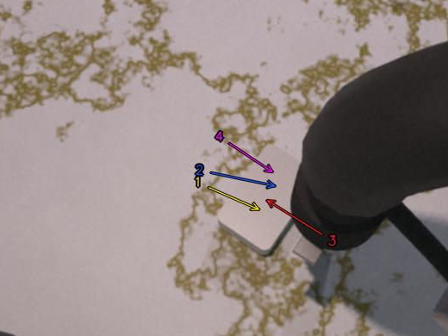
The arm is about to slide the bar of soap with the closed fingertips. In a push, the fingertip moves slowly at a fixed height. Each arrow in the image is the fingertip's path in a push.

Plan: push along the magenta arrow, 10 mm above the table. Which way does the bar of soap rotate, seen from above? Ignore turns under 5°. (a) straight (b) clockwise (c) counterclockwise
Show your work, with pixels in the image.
The push goes from (229, 143) to (272, 171).
In the image, it goes mostly right.
The center of mass is at (267, 199).
The push's line passes above the center of mass.
Pushing right, above the center of mass, turns it clockwise.
Answer: b
